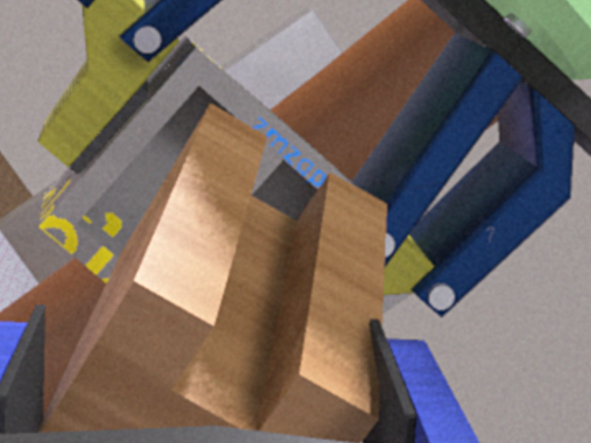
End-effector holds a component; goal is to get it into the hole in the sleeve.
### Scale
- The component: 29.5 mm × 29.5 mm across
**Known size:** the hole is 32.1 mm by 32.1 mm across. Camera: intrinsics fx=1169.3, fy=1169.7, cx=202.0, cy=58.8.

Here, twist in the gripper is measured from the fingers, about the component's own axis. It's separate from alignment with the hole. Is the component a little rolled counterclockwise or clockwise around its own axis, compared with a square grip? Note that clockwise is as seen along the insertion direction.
clockwise

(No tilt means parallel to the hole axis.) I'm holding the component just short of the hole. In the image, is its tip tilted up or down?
Up

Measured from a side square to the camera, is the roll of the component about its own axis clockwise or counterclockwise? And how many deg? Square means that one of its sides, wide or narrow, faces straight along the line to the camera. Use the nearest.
16° clockwise

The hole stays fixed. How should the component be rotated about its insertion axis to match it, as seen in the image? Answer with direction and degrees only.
clockwise 13 degrees

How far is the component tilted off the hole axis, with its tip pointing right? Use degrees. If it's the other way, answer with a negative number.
15

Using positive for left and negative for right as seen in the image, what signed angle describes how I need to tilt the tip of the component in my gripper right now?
15°

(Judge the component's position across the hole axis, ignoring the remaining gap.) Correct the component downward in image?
Yes

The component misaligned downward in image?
No

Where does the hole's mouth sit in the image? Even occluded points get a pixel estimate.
(206, 213)

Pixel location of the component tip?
(249, 230)

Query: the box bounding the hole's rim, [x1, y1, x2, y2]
[79, 98, 330, 326]

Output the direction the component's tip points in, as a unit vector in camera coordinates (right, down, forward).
[0.16, -0.33, 0.93]

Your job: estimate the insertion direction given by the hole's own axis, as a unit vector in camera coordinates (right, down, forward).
[-0.09, -0.10, 0.99]

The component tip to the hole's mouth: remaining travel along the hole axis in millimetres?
Can't tell exactly when looking along the axis: roughly 15 to 36 mm. A look from the side would settle it.

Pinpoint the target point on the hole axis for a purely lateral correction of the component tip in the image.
(226, 260)

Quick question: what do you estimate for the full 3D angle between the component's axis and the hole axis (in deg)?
20
